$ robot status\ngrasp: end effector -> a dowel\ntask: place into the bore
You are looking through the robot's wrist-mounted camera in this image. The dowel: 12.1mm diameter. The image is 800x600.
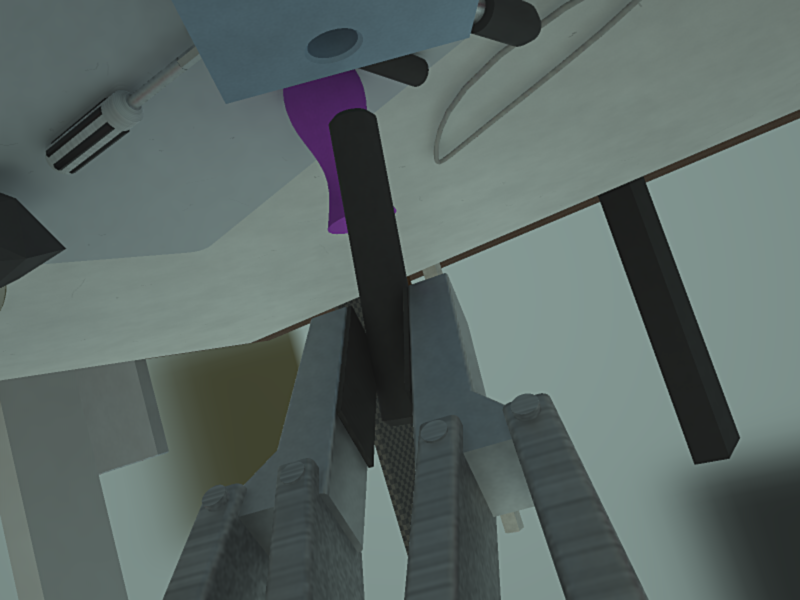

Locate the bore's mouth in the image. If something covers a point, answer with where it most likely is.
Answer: [333, 46]
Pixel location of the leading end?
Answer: [351, 116]
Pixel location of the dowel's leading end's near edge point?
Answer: [349, 109]
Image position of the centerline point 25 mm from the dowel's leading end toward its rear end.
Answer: [369, 213]
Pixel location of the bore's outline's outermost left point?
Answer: [308, 54]
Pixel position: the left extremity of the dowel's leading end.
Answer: [333, 119]
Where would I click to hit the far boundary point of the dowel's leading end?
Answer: [353, 122]
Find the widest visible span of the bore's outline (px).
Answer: 53
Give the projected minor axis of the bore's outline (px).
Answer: 28
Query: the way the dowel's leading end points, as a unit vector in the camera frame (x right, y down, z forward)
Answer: [-0.18, -0.98, 0.11]
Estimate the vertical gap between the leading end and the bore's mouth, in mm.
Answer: 18.7
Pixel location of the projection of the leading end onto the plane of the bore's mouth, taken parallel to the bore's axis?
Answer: [330, 48]
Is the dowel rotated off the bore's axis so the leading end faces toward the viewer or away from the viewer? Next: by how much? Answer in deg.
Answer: 1.0° toward
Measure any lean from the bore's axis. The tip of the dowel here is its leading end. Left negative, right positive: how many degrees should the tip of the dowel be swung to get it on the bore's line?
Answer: -6.6°
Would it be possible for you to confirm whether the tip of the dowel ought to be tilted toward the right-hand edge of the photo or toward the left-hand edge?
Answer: It ought to be tilted toward the left-hand edge.
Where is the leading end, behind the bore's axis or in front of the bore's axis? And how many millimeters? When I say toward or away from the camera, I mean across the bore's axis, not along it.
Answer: 0.2 mm behind
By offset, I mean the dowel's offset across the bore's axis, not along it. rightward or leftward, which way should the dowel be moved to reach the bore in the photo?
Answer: rightward
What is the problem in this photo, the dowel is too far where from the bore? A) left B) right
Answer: A
